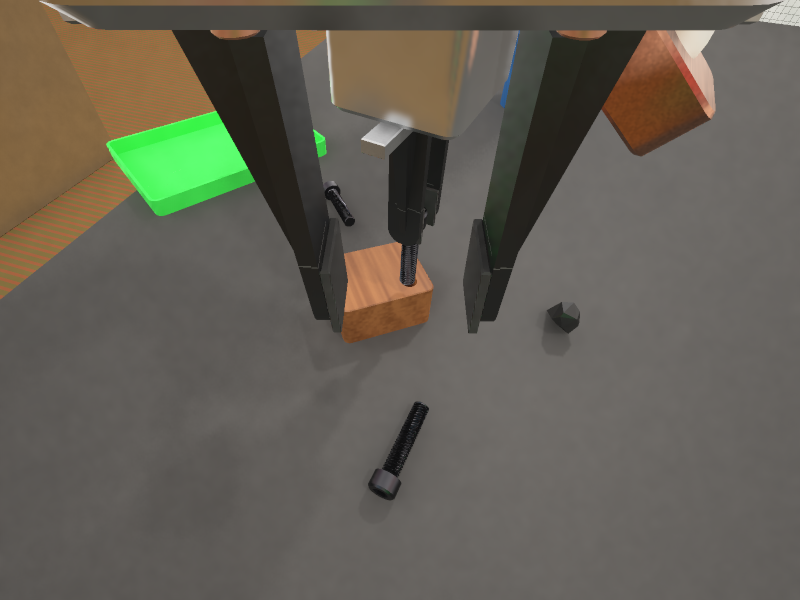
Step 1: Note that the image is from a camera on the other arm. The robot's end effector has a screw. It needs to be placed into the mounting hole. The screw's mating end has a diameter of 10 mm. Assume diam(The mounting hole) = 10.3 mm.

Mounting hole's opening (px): (409, 281)
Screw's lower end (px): (407, 280)
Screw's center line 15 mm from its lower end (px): (408, 262)
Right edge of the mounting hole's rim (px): (417, 281)
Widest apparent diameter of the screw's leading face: 15 px
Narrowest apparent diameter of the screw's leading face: 11 px
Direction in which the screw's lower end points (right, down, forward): [-0.04, 0.65, 0.76]
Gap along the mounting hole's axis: 10.1 mm
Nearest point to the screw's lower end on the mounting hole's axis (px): (410, 270)
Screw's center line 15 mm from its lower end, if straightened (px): (408, 262)
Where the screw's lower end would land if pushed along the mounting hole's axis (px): (406, 290)
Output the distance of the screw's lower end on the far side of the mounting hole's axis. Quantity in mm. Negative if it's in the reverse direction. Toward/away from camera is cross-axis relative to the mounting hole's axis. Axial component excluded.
-8.9
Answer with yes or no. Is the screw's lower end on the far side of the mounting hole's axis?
No
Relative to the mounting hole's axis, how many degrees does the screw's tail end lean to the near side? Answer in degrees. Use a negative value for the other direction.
0.0
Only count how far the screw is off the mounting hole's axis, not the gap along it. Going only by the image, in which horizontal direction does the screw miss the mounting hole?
Leftward
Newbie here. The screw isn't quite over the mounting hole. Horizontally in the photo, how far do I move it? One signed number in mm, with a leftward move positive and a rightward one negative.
-1.4 mm
